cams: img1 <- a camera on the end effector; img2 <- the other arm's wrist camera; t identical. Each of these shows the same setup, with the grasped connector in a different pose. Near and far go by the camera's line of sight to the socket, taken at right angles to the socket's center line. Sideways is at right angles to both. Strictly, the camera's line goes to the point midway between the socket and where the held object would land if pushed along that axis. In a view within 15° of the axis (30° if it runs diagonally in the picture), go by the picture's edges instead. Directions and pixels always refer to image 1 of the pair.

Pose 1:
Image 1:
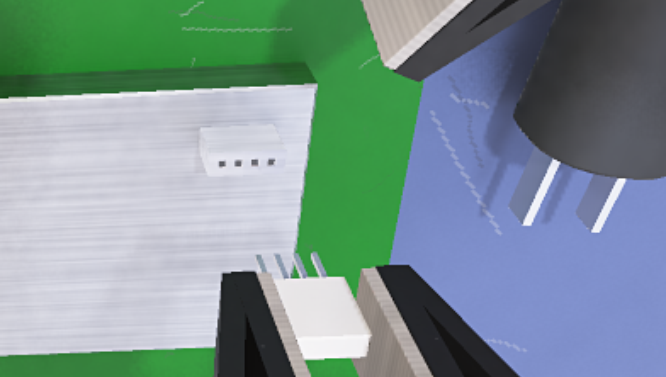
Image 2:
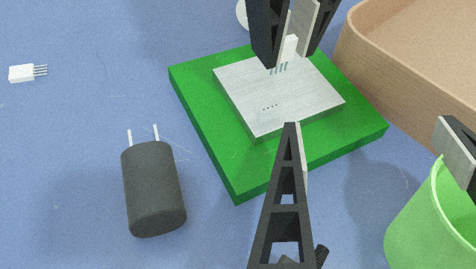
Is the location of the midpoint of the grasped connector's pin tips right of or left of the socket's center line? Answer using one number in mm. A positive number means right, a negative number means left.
0
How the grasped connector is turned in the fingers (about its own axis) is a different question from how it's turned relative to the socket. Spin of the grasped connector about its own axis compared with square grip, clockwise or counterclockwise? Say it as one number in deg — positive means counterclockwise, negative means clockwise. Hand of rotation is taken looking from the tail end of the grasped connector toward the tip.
0.0
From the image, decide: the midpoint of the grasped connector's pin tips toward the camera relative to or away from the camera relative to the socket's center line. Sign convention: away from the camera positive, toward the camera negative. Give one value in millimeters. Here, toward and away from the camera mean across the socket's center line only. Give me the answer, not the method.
0

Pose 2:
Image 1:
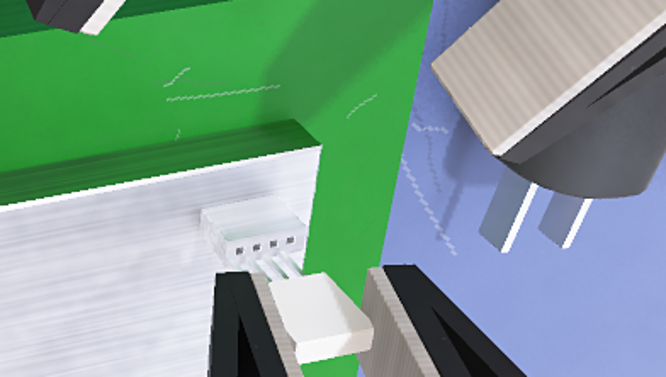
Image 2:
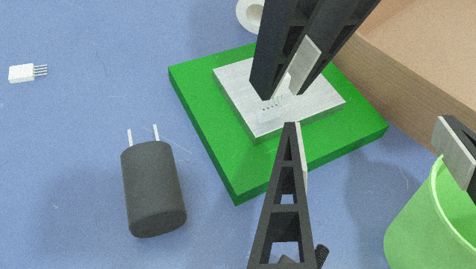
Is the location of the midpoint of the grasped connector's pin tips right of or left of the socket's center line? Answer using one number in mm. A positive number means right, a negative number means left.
-2
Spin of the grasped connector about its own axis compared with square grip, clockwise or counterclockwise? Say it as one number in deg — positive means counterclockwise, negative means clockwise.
-3.4

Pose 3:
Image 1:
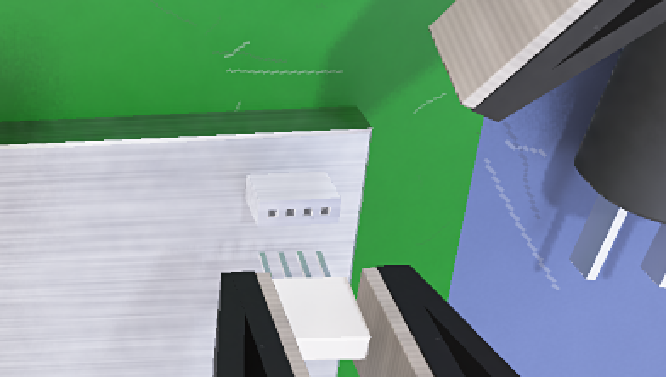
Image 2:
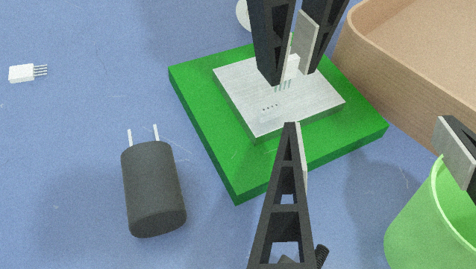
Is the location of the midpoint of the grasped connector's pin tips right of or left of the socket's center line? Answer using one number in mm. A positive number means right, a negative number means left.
-4
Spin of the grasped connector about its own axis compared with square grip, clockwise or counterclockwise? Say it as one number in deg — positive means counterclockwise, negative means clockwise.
0.1
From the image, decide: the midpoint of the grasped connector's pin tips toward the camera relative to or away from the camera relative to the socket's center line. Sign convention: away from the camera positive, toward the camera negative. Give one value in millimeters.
-2

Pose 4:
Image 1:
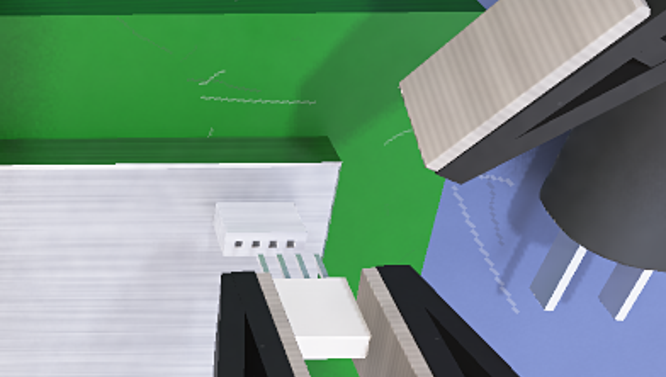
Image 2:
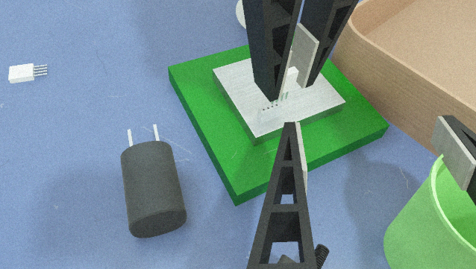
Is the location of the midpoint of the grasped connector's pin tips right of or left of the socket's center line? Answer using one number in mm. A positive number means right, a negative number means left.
2
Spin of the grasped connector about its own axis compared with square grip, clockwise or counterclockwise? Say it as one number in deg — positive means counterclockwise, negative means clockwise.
-1.5
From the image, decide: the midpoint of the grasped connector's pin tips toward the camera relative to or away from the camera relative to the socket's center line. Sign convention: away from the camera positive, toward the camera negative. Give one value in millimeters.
-5
